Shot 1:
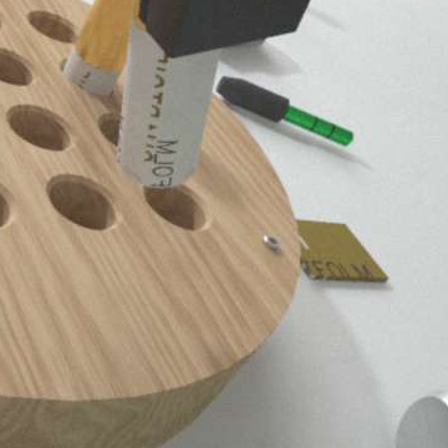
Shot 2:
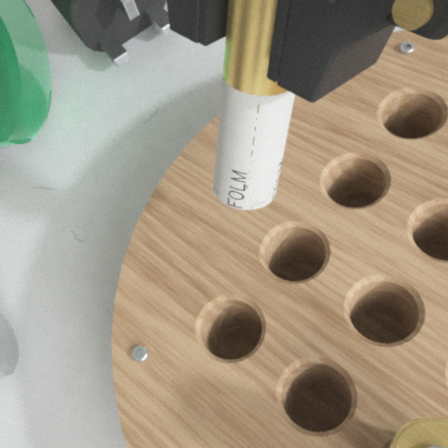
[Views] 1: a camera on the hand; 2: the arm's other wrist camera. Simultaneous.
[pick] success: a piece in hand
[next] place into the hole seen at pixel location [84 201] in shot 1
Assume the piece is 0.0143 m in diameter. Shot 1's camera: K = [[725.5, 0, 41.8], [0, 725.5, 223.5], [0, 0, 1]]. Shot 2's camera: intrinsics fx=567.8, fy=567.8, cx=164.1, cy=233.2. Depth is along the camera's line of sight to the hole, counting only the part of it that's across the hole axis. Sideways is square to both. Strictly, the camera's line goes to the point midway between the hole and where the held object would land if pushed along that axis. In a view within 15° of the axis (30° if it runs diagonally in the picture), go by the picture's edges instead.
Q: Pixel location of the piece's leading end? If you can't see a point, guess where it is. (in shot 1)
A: [156, 161]
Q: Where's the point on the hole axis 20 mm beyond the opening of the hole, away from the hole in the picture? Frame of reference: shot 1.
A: [125, 124]
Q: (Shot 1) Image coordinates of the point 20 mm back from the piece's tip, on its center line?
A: [170, 69]
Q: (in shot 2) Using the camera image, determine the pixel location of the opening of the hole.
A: [294, 251]
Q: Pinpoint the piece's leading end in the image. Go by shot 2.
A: [244, 189]
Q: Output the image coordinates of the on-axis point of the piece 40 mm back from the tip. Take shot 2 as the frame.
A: [267, 23]
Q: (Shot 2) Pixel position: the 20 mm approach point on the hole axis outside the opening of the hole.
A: [286, 212]
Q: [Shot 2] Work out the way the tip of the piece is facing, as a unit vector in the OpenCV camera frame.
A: [0.00, 0.68, 0.73]
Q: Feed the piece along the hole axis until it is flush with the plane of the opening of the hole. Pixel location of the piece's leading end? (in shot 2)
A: [256, 230]
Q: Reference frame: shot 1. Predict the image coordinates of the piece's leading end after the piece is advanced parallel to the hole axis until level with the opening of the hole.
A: [110, 240]
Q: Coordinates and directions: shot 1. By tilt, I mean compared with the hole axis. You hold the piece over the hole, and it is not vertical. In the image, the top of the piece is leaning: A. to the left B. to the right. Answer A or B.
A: A
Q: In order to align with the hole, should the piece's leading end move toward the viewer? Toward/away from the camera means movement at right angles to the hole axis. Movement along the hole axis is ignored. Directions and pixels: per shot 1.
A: no
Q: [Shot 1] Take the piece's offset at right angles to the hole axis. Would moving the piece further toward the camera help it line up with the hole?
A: No
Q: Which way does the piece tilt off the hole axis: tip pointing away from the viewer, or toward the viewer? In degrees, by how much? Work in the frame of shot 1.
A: away, 15 degrees
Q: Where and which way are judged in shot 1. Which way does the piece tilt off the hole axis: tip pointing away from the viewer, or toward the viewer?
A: away
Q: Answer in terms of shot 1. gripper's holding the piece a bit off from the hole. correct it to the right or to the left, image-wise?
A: to the left
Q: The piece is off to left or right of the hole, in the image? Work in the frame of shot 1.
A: Right
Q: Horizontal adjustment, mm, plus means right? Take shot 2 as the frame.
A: 7.7 mm
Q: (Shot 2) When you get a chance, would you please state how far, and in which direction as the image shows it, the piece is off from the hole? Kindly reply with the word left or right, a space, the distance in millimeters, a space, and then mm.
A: left 7.7 mm
